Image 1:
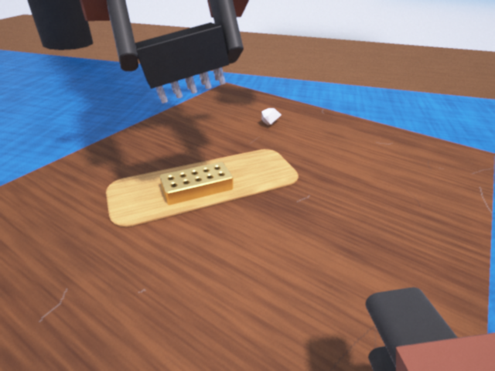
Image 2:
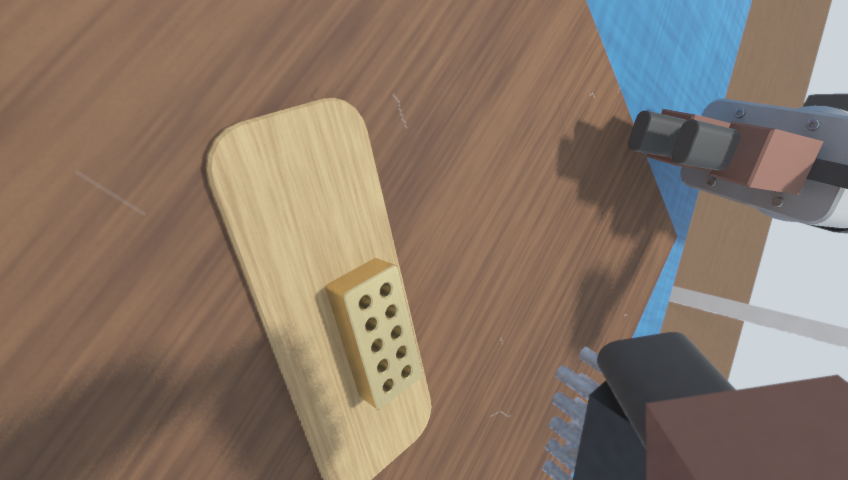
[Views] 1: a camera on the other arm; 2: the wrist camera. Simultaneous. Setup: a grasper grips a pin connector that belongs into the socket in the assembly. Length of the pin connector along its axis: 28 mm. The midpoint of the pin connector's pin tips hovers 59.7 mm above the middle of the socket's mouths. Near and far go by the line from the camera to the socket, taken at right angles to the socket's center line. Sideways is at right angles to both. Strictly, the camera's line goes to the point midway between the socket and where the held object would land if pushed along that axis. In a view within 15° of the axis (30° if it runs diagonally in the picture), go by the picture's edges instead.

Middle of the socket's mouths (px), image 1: [196, 175]
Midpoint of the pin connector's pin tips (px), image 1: [192, 90]
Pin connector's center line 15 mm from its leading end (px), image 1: [184, 61]
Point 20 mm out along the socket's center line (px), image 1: [194, 149]
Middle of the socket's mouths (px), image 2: [387, 339]
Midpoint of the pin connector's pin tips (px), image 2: [563, 411]
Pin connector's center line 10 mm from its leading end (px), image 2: [601, 440]
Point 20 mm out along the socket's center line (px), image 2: [430, 362]
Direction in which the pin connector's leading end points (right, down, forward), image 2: [-0.63, -0.37, 0.68]
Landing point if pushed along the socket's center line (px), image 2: [400, 329]
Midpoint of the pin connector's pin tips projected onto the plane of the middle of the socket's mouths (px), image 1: [199, 180]
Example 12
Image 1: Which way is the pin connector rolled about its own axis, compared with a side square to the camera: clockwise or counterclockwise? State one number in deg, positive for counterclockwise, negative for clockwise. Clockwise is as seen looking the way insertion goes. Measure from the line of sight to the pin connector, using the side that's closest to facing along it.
9
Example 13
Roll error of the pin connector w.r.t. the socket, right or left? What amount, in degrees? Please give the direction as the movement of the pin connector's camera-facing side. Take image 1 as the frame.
Left, 2 deg
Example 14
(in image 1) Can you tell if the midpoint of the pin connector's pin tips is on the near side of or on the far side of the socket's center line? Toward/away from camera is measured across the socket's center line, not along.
Near side
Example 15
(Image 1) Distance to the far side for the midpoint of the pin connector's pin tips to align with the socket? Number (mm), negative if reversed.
5.3
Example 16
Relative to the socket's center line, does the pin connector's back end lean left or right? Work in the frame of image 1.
Left
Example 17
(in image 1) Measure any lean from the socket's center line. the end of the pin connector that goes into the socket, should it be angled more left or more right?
left
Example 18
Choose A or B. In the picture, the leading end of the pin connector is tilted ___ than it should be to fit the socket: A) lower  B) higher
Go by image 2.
B
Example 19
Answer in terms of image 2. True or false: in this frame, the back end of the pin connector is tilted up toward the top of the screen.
False
